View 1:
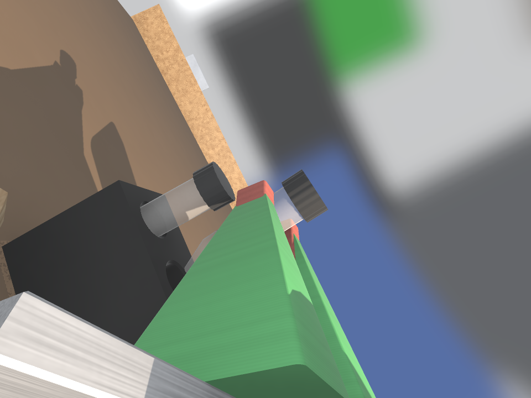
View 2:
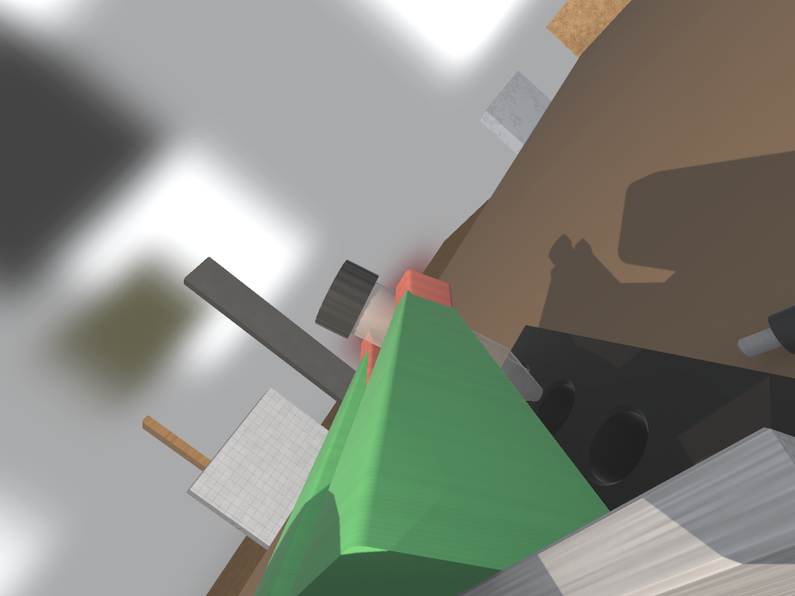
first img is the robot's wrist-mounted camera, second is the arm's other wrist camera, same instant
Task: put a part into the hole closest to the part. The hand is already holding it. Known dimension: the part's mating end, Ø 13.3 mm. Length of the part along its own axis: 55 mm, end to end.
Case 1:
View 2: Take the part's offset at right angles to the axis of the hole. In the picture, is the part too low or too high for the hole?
It's too high in the picture.
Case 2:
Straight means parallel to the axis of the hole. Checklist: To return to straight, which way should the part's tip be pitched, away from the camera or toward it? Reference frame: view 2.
The tip should be pitched 4° away from the camera.
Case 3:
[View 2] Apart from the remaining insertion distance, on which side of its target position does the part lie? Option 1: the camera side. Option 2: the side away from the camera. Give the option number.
2
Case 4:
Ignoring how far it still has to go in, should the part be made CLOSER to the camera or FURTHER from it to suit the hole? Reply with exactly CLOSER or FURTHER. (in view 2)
CLOSER
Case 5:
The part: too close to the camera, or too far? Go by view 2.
Too far
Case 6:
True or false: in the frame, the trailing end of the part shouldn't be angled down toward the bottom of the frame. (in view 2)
True
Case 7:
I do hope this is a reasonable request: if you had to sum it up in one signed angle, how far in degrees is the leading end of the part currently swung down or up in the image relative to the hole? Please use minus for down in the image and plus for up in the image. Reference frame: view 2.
+4°
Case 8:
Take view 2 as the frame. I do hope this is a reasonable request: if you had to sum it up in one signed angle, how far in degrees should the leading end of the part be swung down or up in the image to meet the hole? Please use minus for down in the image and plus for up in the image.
-4°
